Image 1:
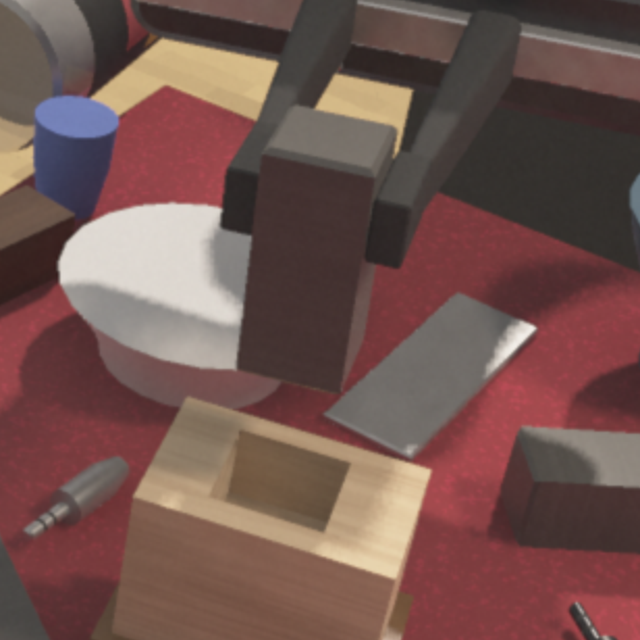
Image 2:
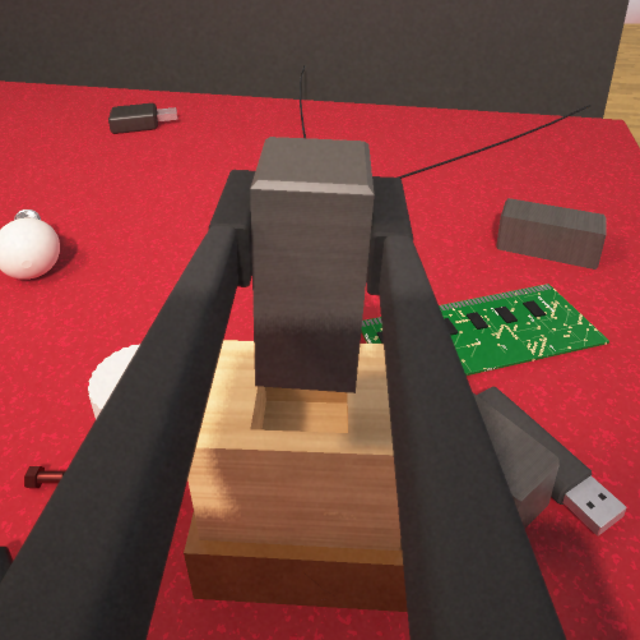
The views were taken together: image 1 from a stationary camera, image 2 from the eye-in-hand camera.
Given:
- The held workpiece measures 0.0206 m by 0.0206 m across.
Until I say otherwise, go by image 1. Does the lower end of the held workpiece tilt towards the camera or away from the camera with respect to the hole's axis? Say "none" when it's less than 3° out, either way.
none
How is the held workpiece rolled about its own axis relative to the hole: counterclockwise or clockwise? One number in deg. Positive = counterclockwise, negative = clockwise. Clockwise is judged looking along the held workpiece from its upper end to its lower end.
0
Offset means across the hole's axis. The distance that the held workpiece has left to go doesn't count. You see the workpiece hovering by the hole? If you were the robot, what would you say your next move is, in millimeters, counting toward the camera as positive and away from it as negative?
+10.2 mm
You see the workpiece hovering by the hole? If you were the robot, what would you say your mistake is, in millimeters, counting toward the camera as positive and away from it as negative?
-10.2 mm
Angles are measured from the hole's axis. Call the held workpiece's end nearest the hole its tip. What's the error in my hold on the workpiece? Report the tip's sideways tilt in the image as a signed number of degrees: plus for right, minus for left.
3°
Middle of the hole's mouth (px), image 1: (281, 479)
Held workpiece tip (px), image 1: (299, 358)
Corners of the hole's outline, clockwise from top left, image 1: (240, 429), (351, 463), (324, 533), (208, 496)
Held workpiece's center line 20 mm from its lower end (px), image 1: (312, 270)
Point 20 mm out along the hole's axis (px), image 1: (298, 398)
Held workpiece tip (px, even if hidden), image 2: (307, 356)
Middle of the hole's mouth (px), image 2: (301, 392)
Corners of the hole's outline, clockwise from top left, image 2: (262, 358), (347, 360), (348, 433), (250, 429)
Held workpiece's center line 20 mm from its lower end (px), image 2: (310, 284)
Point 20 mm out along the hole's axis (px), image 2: (299, 332)
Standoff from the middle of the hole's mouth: 22.2 mm
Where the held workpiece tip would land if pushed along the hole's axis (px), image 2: (310, 425)
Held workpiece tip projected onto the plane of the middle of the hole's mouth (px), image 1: (280, 447)
